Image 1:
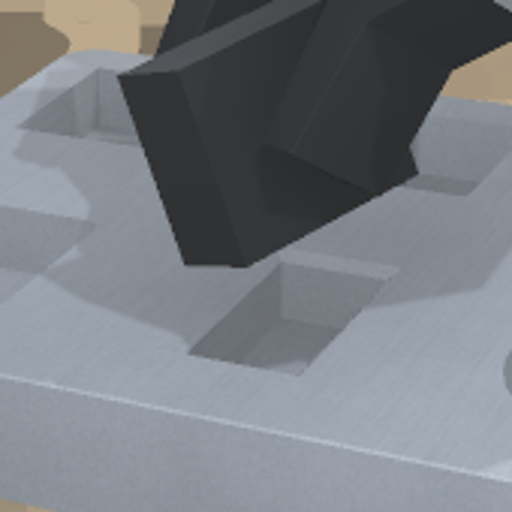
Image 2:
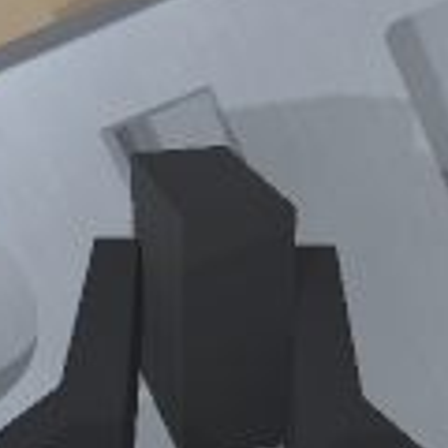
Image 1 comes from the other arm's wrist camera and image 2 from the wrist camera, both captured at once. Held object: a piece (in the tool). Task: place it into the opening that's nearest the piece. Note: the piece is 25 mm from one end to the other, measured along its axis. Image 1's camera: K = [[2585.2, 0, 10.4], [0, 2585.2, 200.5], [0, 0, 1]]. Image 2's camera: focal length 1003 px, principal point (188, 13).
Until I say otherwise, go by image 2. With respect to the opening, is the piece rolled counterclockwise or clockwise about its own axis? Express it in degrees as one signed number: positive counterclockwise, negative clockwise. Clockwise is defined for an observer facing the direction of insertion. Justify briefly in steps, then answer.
Across its leading end, its midline runs from (131, 256) to (225, 246)
Matched to the opening, that would run from (136, 275) to (220, 226)
So it's rolled about 26° clockwise
=> -26
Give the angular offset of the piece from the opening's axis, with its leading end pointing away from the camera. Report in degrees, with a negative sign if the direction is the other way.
9
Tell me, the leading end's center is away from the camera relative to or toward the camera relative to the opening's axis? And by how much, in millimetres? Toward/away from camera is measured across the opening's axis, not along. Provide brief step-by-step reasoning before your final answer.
Image 2: leading end at (179, 251), opening at (201, 204)
Image 1: leading end at (302, 219), opening at (286, 307)
Let g be the gap along the axis, d the offset away from image 2's camera, and s the offset to the right in image 2
s ≈ -2.6 mm
In image 2 it looks 6.3 mm out along the axis: 0.46 g + 0.89 d + 0.02 s = 6.3
In image 1 it looks 10.7 mm out along the axis: 0.9 g + 0.26 d + 0.35 s = 10.7
Solving: g = 12.7 mm, d = 0.6 mm
=> away, 0.6 mm
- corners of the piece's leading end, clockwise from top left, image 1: (184, 265), (353, 175), (419, 174), (247, 267)
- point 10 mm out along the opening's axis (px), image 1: (285, 234)
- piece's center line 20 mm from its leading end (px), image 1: (249, 67)
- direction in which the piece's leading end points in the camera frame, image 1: [0.34, 0.92, 0.20]
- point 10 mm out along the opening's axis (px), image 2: (199, 238)
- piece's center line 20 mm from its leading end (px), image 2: (225, 316)
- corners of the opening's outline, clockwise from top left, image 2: (110, 135), (205, 96), (289, 270), (198, 305)
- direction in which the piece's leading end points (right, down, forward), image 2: [-0.27, -0.15, 0.95]
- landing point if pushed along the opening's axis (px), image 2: (183, 206)
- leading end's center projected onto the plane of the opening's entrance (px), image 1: (303, 313)
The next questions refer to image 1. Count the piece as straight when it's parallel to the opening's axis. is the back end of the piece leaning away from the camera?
yes
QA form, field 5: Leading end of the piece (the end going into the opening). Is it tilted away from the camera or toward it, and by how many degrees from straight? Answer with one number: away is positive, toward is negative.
-9°
